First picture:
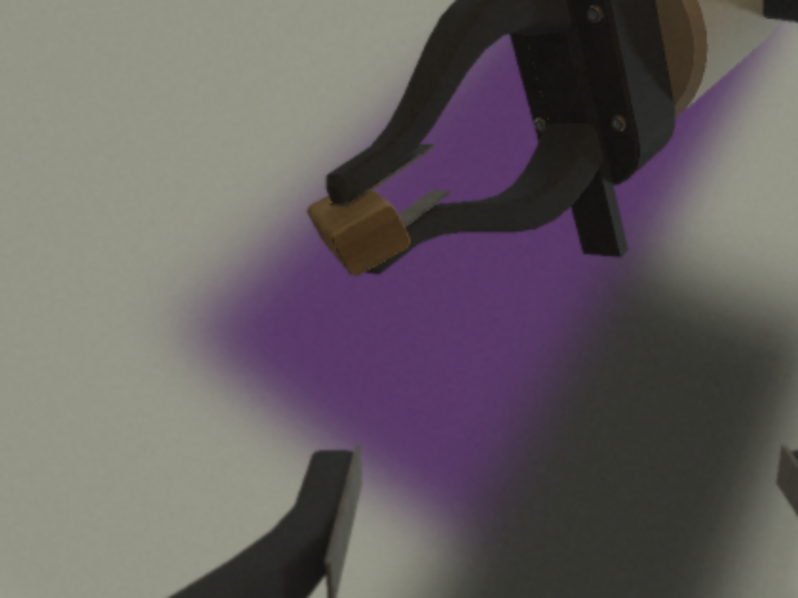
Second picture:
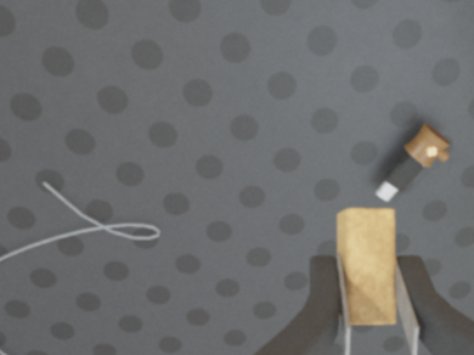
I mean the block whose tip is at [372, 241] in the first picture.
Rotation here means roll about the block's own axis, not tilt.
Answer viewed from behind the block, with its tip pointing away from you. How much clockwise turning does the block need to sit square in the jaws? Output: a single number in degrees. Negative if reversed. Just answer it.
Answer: -5
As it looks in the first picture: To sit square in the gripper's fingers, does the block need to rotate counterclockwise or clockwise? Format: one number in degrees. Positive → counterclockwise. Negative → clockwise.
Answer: -5
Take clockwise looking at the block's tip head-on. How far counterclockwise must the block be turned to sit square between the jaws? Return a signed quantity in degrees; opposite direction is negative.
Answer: -5
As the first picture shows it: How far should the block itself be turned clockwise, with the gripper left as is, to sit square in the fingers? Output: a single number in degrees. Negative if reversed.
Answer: 5
